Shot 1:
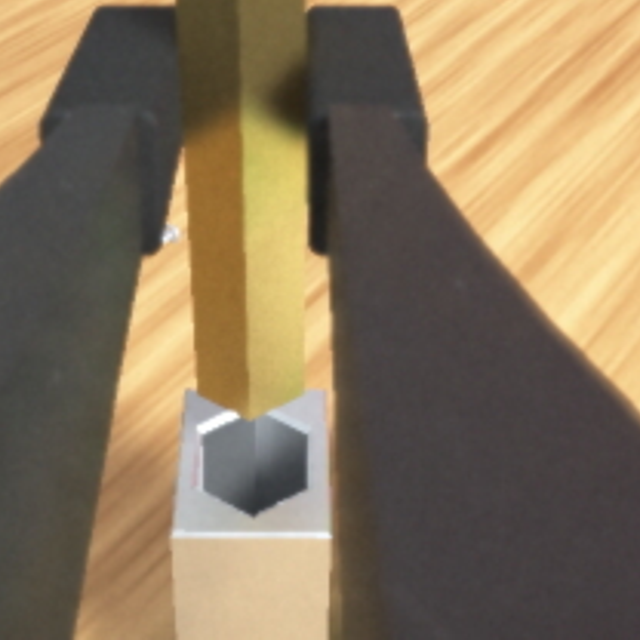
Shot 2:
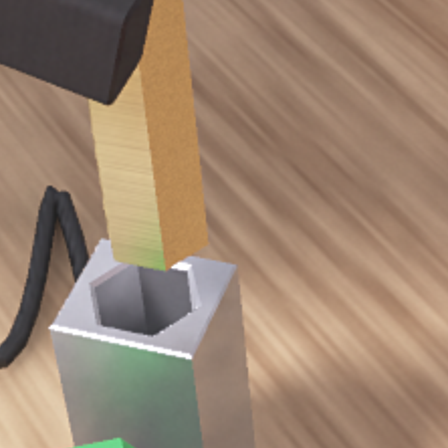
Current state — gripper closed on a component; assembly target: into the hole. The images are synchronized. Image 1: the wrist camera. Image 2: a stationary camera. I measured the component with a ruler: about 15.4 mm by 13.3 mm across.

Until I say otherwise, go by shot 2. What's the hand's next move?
Shift the component 3 mm left and 1 mm farther from the camera. Then push it straight in.

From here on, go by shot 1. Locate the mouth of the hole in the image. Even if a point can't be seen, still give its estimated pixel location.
(253, 456)

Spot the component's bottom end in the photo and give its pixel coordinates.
(251, 369)

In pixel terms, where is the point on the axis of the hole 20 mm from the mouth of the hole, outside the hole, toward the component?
(253, 347)

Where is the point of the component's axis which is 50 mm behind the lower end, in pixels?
(243, 46)

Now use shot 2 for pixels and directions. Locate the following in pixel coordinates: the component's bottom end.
(157, 234)

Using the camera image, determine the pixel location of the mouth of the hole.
(144, 294)

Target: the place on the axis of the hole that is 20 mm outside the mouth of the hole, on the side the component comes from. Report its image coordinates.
(129, 191)

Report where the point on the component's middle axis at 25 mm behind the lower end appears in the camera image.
(138, 93)

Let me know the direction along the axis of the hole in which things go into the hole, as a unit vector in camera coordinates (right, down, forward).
[0.11, 0.73, 0.67]

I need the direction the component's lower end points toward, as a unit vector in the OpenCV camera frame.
[0.11, 0.74, 0.66]

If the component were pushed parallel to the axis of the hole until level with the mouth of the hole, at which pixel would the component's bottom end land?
(165, 297)

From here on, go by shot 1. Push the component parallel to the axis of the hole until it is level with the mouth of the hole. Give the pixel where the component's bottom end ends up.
(252, 435)

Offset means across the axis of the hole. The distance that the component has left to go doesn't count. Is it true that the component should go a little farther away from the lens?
No
